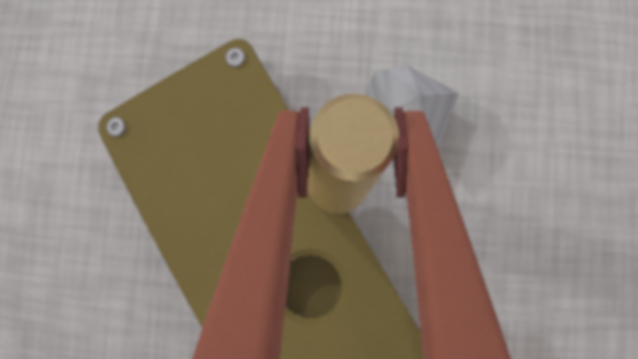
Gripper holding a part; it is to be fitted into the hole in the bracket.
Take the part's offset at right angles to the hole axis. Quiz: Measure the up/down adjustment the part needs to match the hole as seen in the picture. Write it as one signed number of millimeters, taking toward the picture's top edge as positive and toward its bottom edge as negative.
-27 mm

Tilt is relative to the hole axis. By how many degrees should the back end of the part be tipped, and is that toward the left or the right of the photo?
4°, toward the left.

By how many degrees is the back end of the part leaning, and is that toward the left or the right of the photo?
4°, toward the right.

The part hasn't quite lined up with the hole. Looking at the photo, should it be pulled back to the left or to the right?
It should be pulled back to the left.

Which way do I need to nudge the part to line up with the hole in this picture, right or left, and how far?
Left, 7 mm

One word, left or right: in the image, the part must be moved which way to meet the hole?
left
